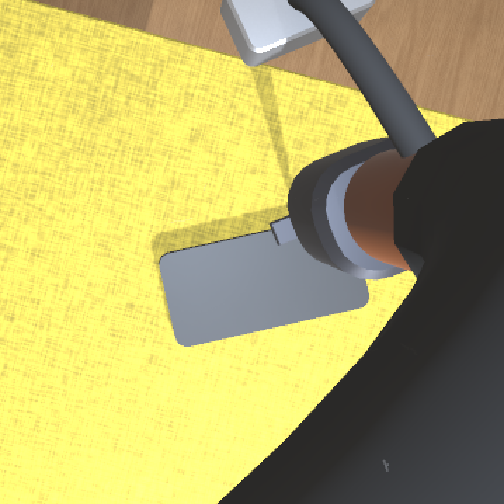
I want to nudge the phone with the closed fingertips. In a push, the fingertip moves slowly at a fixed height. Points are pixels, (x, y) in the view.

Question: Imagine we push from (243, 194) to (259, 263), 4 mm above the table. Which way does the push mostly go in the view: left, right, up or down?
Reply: down

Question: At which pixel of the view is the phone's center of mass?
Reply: (263, 280)

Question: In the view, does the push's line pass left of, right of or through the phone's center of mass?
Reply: Through it

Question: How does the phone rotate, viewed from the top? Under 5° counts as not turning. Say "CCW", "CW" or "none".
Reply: none
